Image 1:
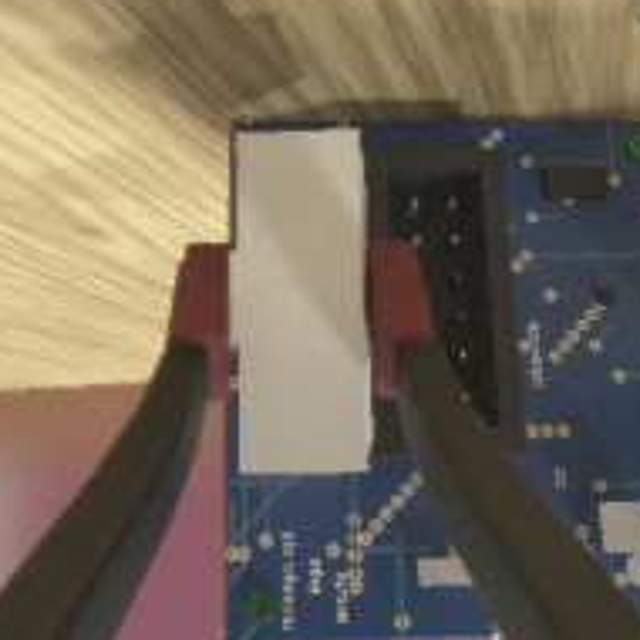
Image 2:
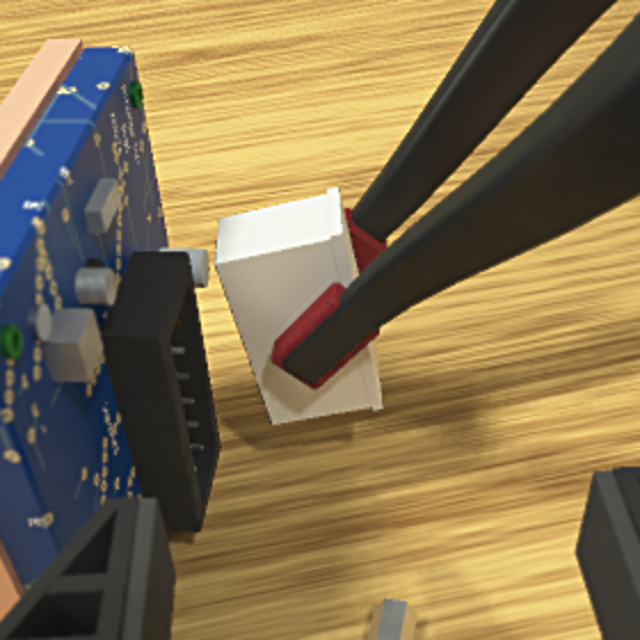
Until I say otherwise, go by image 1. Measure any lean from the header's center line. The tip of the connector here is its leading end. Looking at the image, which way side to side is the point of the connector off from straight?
Right
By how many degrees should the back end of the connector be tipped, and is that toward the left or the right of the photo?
6.9°, toward the right.
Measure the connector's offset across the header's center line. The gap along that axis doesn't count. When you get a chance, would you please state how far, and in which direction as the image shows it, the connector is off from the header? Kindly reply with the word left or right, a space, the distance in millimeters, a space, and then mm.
left 18.9 mm
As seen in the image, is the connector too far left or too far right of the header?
Too far left
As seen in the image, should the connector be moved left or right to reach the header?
Right
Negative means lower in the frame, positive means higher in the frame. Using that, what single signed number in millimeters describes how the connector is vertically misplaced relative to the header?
-2.3 mm
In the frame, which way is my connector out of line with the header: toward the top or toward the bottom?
bottom
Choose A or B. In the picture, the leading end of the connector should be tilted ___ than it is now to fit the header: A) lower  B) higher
A
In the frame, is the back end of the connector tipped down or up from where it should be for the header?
down
